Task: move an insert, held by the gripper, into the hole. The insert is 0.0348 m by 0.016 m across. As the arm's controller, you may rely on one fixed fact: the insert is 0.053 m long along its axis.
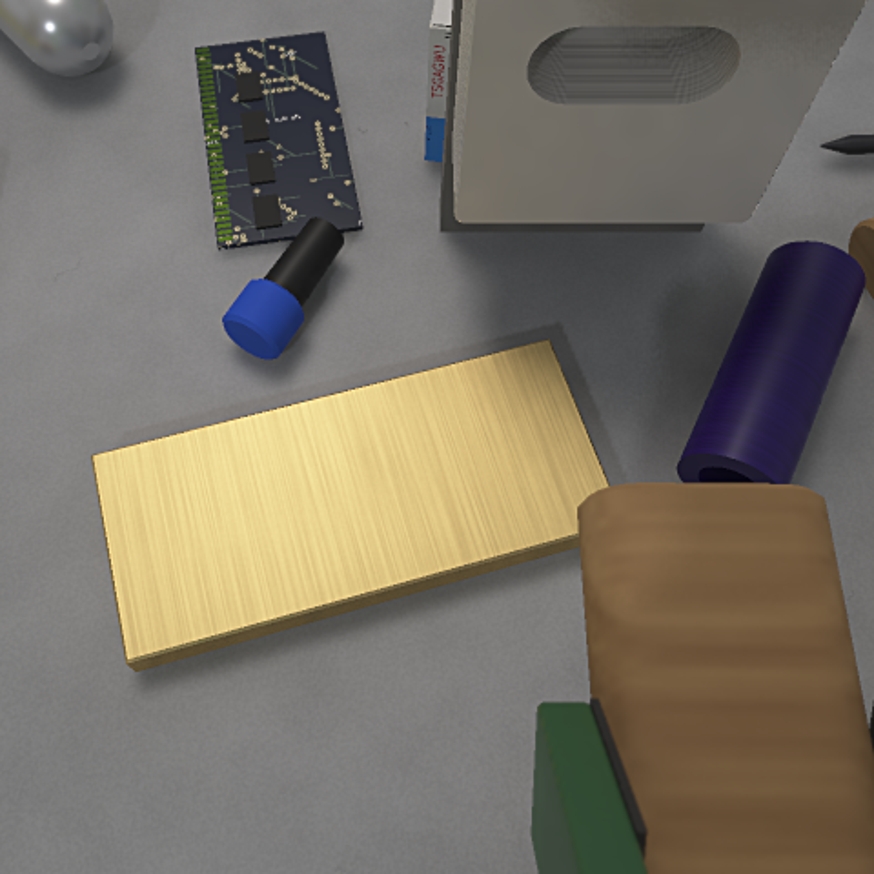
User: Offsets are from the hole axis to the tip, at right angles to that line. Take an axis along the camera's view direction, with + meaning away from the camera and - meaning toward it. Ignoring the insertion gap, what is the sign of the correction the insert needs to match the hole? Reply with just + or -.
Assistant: -
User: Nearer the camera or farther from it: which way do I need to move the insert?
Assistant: Nearer the camera.
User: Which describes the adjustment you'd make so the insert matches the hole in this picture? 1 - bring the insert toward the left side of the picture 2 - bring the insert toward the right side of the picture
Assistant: 1
